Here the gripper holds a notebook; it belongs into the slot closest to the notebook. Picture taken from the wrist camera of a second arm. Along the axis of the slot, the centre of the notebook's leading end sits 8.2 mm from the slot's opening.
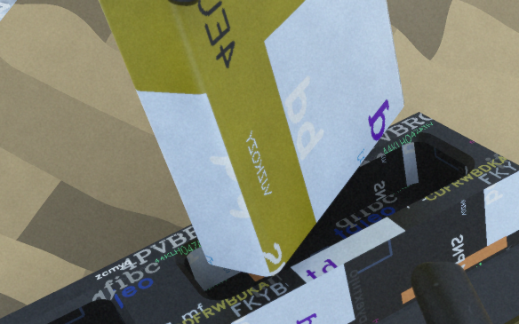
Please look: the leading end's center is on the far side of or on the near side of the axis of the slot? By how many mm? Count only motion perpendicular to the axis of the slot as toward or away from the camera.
3.7 mm to the far side
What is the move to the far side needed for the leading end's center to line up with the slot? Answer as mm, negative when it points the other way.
-3.7
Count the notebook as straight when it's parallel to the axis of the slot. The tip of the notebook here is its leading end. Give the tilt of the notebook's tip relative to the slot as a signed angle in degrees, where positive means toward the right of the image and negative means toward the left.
+3°
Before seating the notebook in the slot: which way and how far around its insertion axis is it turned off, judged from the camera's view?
counterclockwise 30°
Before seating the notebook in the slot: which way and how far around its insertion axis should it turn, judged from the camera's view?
clockwise 30°
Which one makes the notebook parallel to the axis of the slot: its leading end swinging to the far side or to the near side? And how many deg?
1° to the near side
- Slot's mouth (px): (324, 209)
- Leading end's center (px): (312, 178)
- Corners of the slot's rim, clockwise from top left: (176, 252), (417, 131), (475, 165), (214, 300)
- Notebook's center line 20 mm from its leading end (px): (294, 114)
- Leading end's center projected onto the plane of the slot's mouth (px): (317, 202)
